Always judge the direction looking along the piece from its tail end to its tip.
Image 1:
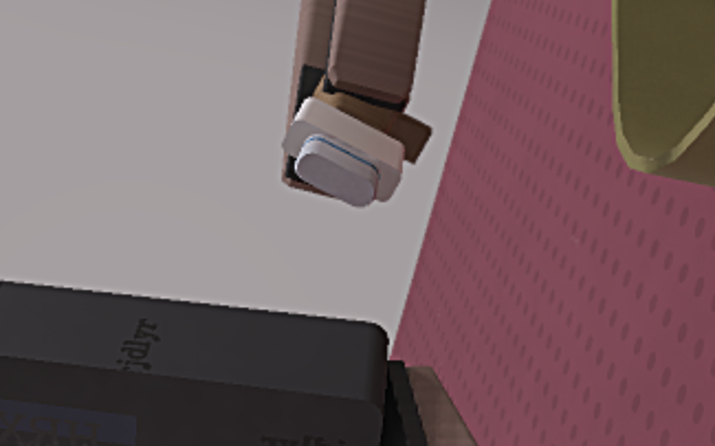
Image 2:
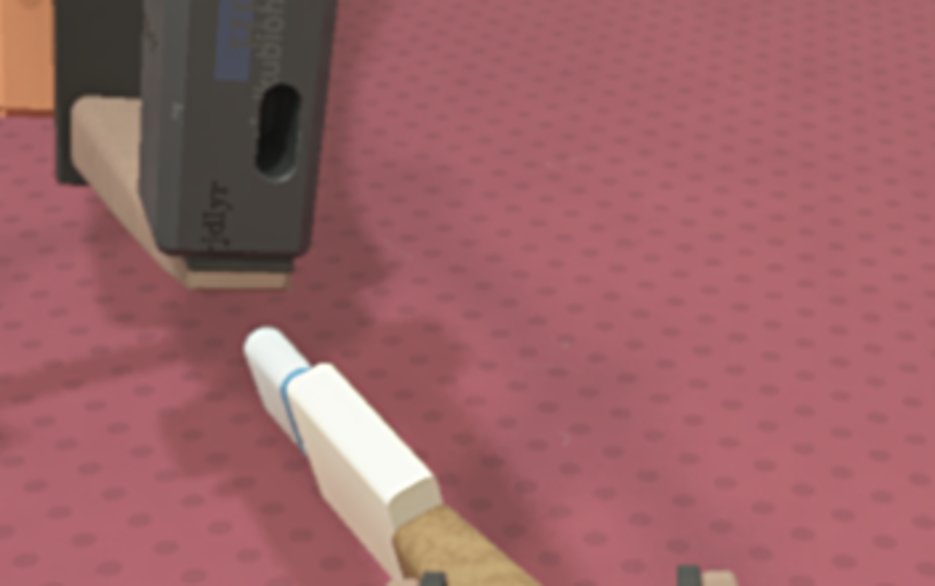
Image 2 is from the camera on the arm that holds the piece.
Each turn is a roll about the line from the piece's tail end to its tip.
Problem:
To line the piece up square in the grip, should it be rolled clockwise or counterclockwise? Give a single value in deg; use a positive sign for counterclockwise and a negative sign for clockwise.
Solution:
-3.9
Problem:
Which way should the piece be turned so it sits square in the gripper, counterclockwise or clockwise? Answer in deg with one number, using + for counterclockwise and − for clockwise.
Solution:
-3.9
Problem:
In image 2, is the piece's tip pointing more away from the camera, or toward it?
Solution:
Away
